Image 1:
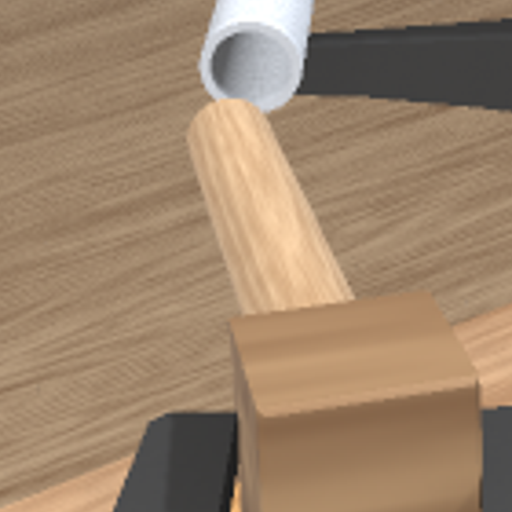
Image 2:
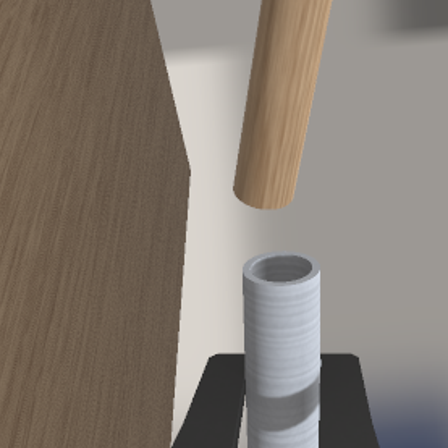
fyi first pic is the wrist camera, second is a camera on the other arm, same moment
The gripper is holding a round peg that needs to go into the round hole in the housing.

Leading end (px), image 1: [229, 138]
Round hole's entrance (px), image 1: [250, 67]
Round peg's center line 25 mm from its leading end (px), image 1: [258, 211]
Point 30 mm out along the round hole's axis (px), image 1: [221, 195]
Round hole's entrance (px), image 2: [281, 267]
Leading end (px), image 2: [263, 191]
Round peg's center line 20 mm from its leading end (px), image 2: [282, 81]
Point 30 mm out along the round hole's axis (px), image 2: [278, 86]
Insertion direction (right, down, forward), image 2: [0.00, 0.97, 0.23]
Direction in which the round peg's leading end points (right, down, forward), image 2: [-0.18, 0.87, 0.46]
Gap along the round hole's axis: 13 mm
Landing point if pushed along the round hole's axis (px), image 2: [265, 263]
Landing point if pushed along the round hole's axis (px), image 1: [240, 88]

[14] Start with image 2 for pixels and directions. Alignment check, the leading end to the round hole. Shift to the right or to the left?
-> Right

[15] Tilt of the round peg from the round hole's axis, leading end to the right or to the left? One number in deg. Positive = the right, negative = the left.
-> -9

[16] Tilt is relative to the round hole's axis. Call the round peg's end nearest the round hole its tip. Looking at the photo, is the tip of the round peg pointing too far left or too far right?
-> It's pointing too far left.

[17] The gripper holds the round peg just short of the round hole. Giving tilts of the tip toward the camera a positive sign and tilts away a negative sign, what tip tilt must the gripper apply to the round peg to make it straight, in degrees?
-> +15°

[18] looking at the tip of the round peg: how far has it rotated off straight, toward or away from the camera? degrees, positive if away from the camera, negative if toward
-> +15°

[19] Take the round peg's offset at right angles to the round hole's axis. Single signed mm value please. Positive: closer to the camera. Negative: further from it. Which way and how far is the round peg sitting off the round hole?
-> -2

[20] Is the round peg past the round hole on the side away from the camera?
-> Yes
